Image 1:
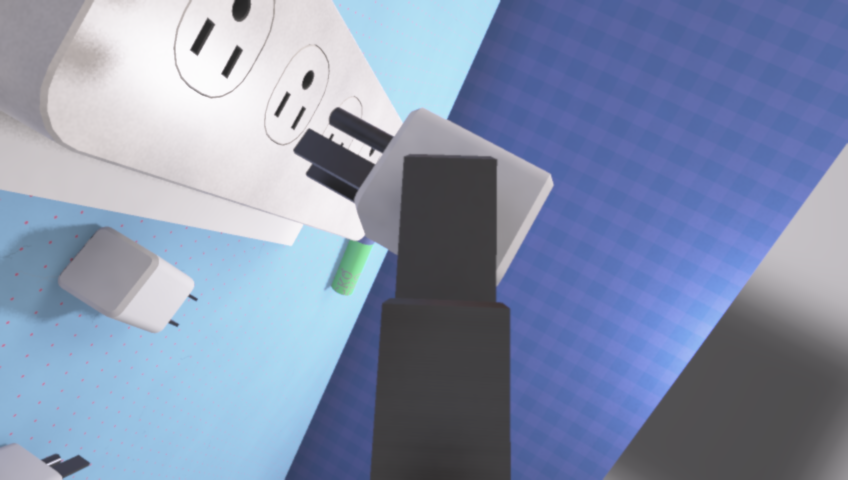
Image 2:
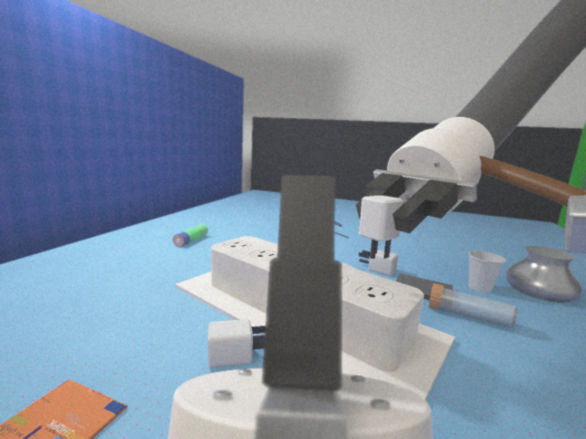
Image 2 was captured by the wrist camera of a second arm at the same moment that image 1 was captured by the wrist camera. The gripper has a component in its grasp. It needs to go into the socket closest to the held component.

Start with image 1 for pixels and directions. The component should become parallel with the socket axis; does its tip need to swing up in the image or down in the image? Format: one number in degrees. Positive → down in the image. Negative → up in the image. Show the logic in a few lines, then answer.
Tip at [319, 135]
50 mm back along its center line: [512, 241]
If it were straight, that would be at [514, 237]
The difference has a component of 4.2 px down in the image
At about 4.65 px/mm, that's 4.2 / 4.65 = 0.9 mm
Its rear end leans asin(0.9 / 50) = 1° that way, so its tip points up in the image
Final answer: 1
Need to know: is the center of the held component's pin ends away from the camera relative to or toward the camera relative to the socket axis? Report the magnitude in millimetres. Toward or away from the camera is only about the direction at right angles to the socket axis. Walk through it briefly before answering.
Image 1: tip at [319, 135], socket at [229, 30]
Image 2: tip at [376, 257], socket at [374, 293]
Let g be the gap along the axis, d the offset away from image 1's camera, and s the offset downward in image 1
s ≈ 11.7 mm
In image 1 it looks 25.1 mm out along the axis: 0.81 g + 0.59 d - 0.03 s = 25.1
In image 2 it looks -2.2 mm across the axis (right is positive): -0.98 d + 0.21 s = -2.2
Solving: g = 28.0 mm, d = 4.8 mm
Final answer: 4.8 mm away
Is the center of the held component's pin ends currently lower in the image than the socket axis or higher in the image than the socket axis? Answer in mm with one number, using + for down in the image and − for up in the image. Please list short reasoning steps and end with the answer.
Tip at [319, 135], socket at [229, 30]
Gap along the axis ≈ 28.0 mm
Pushed straight in, it lands at [220, 83]
Its miss has a component of 51.1 px down in the image
Scale that way ≈ 4.36 px/mm
Offset = 51.1 / 4.36 = 11.7 mm
Final answer: 11.7
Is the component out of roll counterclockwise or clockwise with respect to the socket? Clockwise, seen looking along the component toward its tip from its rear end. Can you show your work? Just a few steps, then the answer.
Across its tip, its midline runs from [299, 163] to [338, 107]
Matched to the socket, that would run from [301, 166] to [336, 104]
So it's rolled about 13° clockwise
Final answer: clockwise
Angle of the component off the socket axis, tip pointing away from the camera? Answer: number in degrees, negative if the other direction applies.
-1
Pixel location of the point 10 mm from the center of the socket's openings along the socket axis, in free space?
[265, 48]
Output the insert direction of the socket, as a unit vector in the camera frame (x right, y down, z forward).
[-0.87, -0.47, 0.16]
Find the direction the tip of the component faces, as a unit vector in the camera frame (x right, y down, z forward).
[-0.86, -0.49, 0.13]
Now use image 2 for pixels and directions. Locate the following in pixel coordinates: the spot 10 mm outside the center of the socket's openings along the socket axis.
[376, 282]
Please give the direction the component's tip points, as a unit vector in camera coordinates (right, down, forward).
[-0.04, 0.98, 0.21]
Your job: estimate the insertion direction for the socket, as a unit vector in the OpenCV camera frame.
[-0.06, 0.97, 0.24]
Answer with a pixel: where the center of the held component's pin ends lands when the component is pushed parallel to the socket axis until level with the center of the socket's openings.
[372, 286]
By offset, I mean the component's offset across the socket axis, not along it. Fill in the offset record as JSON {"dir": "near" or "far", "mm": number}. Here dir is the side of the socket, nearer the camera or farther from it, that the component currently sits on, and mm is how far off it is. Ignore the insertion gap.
{"dir": "far", "mm": 12.5}
